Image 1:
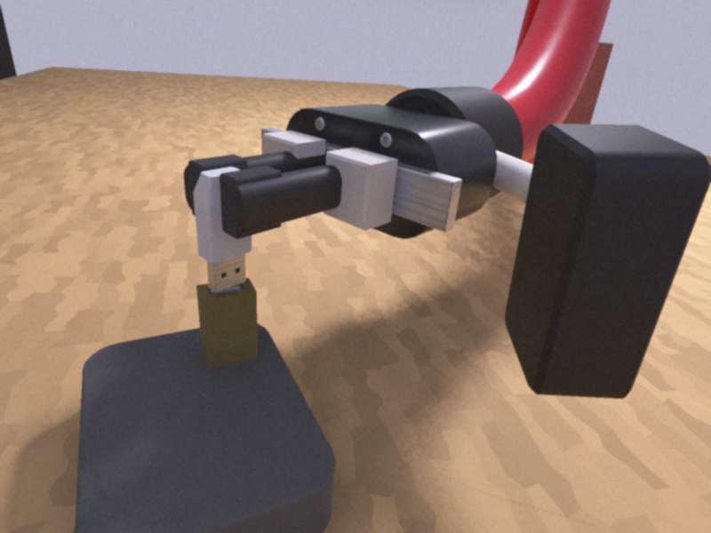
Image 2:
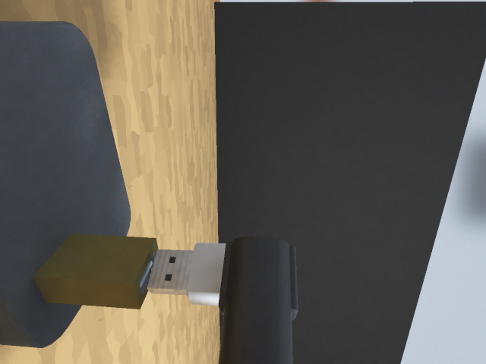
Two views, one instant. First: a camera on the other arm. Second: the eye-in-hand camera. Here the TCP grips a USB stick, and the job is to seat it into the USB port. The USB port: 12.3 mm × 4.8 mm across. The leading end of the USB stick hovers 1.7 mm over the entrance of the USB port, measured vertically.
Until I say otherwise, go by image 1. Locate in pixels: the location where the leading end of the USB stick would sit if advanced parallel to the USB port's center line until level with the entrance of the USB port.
[227, 289]

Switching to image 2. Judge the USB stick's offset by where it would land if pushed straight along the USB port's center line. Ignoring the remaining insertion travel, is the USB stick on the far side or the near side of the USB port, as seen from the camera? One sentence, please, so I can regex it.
It is on the near side.

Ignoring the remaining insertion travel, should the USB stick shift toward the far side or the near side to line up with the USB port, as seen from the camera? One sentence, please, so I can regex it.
It should shift toward the far side.

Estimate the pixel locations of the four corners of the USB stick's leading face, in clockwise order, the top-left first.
[156, 248], [160, 255], [150, 293], [145, 288]

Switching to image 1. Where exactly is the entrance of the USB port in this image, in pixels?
[226, 288]

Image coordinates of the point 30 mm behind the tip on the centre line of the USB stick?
[223, 201]

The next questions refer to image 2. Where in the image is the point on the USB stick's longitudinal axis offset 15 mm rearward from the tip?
[203, 272]

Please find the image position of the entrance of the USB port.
[148, 271]

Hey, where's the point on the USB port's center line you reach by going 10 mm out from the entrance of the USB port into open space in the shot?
[181, 273]

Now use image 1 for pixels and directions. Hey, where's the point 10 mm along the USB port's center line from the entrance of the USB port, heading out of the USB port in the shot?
[224, 262]

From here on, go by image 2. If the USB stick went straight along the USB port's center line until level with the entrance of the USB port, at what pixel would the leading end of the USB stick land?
[147, 270]

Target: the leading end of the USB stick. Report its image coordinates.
[153, 270]

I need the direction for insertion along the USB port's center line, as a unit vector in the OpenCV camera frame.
[-1.00, -0.04, 0.07]

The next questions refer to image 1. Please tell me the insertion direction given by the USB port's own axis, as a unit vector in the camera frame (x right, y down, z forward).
[-0.07, 0.90, 0.44]

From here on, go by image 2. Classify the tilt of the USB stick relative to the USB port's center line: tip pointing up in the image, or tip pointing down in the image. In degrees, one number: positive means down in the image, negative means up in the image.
1

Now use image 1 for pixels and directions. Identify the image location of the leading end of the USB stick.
[227, 284]

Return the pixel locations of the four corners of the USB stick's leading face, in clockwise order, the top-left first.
[208, 287], [238, 276], [246, 281], [215, 293]

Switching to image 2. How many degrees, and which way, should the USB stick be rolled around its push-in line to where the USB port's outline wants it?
21° clockwise.

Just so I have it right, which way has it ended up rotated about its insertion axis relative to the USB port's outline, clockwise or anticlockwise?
Anticlockwise

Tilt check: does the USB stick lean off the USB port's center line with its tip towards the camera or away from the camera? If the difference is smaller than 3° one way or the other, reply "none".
none

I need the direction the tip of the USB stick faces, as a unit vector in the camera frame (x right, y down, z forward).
[-1.00, -0.01, 0.08]

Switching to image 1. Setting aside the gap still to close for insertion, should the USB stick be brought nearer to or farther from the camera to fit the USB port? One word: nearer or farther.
farther
